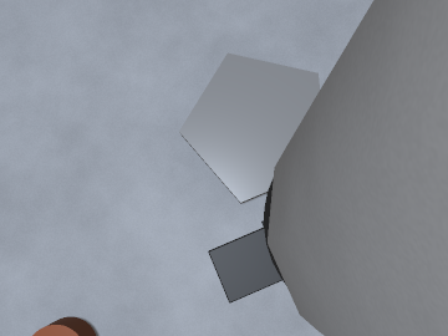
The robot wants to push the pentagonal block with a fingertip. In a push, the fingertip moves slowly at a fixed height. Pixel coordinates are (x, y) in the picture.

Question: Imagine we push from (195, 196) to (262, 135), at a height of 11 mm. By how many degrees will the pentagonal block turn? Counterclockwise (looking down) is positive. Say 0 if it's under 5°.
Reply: 7
